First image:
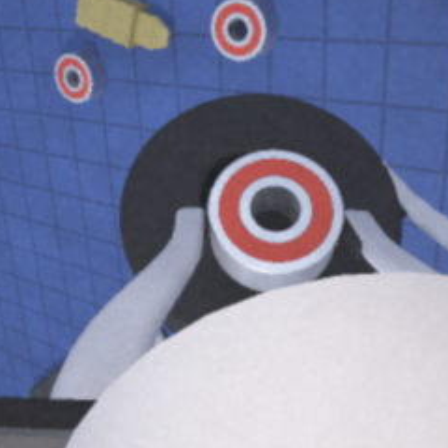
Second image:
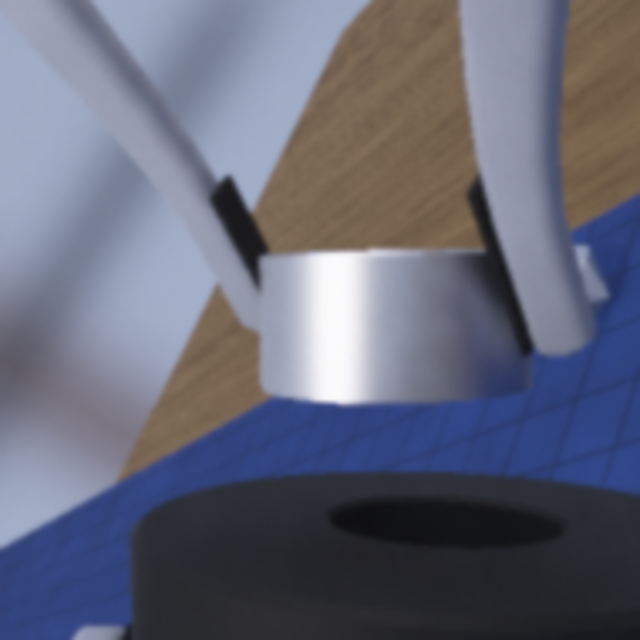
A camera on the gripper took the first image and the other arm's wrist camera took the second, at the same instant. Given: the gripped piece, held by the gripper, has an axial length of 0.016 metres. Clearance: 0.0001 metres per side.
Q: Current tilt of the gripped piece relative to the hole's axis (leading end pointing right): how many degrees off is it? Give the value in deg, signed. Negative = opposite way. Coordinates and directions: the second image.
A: 1
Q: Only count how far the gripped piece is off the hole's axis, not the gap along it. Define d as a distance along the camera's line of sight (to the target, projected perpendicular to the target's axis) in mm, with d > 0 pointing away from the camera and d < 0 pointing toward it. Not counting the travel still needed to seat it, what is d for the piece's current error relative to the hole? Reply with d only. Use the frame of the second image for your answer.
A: -19
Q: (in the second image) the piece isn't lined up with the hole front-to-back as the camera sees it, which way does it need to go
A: back, away from the camera
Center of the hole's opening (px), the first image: [253, 195]
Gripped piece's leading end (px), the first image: [271, 232]
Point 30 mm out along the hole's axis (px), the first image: [259, 147]
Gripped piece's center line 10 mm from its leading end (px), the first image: [273, 217]
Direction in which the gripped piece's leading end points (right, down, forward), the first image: [0.09, 0.46, 0.89]
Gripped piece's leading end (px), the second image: [394, 386]
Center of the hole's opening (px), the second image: [445, 518]
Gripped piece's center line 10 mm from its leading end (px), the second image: [395, 302]
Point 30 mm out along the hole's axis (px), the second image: [456, 301]
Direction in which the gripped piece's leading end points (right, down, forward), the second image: [0.02, 0.97, 0.24]
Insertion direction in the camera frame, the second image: [-0.01, 0.97, 0.24]
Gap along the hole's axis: 20 mm
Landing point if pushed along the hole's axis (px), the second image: [388, 549]
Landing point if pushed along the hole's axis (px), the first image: [266, 258]
